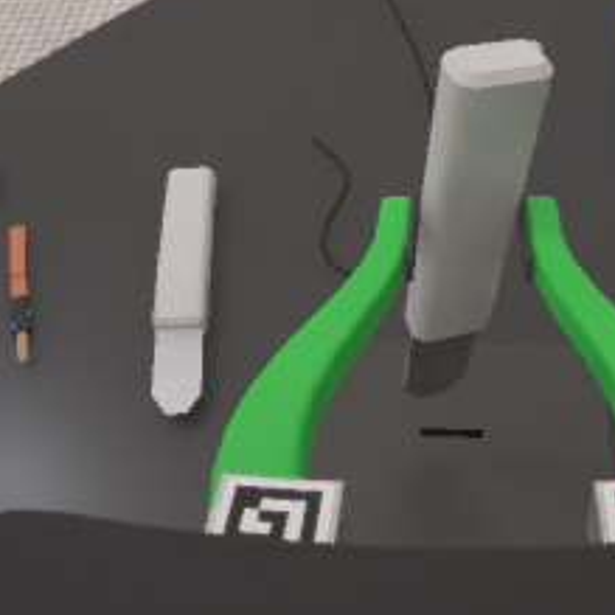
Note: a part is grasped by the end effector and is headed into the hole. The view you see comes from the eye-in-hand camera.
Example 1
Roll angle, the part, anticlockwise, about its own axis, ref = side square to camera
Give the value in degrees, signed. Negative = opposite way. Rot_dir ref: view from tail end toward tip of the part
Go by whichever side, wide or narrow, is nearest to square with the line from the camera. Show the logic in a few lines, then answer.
Across its tip, its midline runs from (419, 397) to (443, 390)
Square to the camera, that would run from (418, 391) to (444, 396)
So it's rolled about 31° anticlockwise
So: 31

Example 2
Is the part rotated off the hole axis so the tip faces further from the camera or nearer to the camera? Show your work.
Tip at (431, 394)
50 mm back along its center line: (452, 289)
If it were straight, that would be at (436, 296)
The difference has a component of 8.8 px further from the camera
At about 3.28 px/mm, that's 8.8 / 3.28 = 2.7 mm
Its tail end leans asin(2.7 / 50) = 3° that way, so its tip points nearer to the camera
So: nearer

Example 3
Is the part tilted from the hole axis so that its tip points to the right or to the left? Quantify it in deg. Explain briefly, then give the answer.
Tip at (431, 394)
50 mm back along its center line: (452, 289)
If it were straight, that would be at (436, 296)
The difference has a component of 15.6 px to the right
At about 4.08 px/mm, that's 15.6 / 4.08 = 3.8 mm
Its tail end leans asin(3.8 / 50) = 4° that way, so its tip points to the left
So: 4° left

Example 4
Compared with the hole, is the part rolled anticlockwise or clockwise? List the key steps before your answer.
Across its tip, its midline runs from (419, 397) to (443, 390)
Matched to the hole, that would run from (418, 393) to (444, 395)
So it's rolled about 22° anticlockwise
So: anticlockwise

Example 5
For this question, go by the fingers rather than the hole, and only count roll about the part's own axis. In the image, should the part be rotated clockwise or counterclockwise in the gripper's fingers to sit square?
clockwise
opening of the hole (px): (451, 433)
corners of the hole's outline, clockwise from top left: (420, 428), (482, 429), (482, 437), (419, 435)
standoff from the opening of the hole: 26.2 mm
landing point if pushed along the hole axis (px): (429, 432)
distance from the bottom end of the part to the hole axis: 6.9 mm
